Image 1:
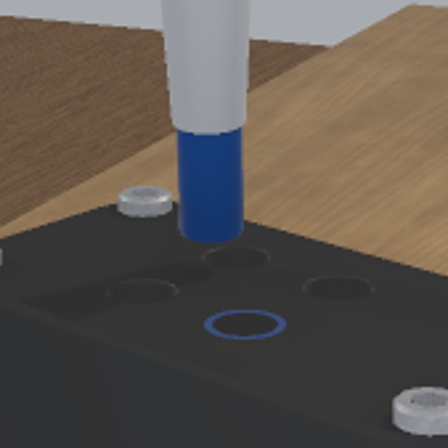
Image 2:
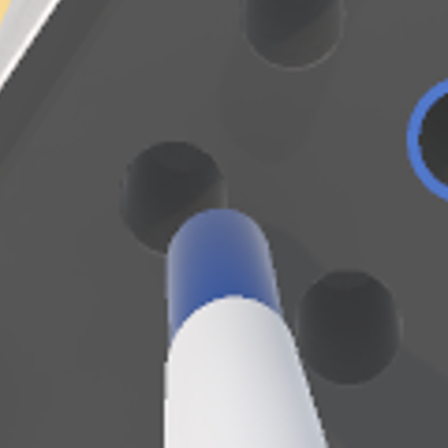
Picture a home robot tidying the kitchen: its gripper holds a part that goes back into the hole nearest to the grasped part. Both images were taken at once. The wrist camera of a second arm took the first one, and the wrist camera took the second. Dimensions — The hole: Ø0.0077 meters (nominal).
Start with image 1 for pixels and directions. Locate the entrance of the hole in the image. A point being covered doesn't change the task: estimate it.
(236, 257)
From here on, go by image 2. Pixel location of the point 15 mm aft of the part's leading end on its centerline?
(233, 382)
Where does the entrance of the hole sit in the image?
(173, 198)
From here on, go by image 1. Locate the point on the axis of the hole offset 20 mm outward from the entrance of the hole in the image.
(234, 90)
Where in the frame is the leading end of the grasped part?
(212, 229)
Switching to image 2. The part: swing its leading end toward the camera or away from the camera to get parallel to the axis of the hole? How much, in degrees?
toward, 1°
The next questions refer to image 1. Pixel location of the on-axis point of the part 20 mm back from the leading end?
(207, 65)
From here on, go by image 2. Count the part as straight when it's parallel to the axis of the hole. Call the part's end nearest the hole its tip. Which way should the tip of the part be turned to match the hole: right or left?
Right
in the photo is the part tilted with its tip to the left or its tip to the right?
left
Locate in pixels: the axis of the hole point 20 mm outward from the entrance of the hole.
(150, 350)
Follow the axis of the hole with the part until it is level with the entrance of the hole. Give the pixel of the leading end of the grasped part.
(220, 232)
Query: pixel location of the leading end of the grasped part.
(217, 262)
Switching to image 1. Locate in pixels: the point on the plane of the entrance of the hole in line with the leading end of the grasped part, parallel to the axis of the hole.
(212, 266)
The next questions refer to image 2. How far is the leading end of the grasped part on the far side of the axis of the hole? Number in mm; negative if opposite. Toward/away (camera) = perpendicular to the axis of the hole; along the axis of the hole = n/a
+1.9
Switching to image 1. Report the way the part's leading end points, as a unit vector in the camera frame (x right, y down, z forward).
[0.03, 0.94, 0.34]
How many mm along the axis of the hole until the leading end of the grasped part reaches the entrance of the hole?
4.4 mm
